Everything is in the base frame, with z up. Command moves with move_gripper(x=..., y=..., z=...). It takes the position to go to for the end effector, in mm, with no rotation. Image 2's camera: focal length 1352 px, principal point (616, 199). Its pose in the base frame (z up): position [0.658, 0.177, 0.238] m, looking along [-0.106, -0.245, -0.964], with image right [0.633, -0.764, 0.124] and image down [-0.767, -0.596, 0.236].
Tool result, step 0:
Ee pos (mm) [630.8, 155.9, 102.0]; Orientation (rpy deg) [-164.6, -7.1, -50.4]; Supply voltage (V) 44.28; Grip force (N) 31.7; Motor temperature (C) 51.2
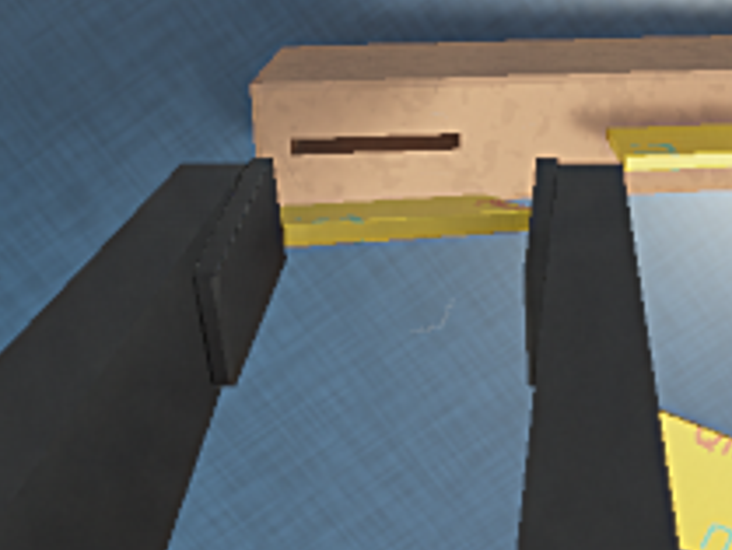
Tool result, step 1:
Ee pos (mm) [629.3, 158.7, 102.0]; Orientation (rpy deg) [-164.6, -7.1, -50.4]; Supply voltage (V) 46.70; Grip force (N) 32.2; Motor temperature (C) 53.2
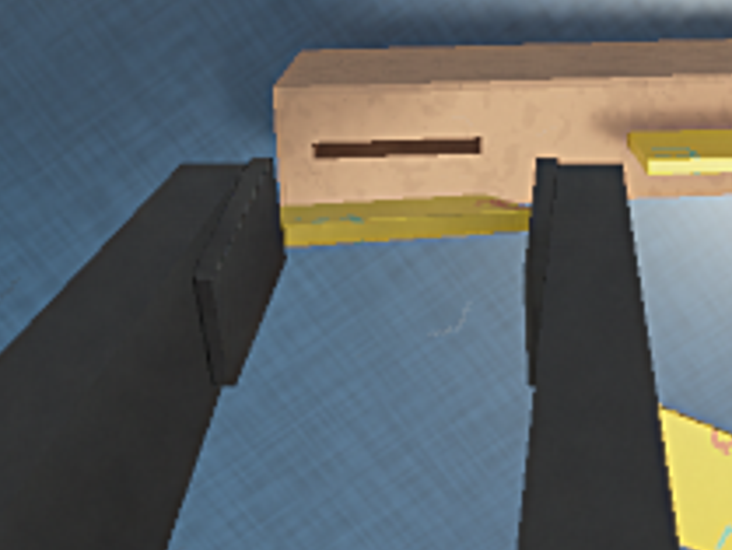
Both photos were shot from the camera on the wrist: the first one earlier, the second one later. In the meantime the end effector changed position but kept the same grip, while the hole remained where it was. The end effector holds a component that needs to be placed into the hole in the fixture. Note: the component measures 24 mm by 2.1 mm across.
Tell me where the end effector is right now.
[629.3, 158.7, 102.0]
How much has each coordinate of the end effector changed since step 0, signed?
[-1.5, 2.8, 0.0]
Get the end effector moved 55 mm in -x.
move_gripper(x=574.3, y=158.7, z=102.0)
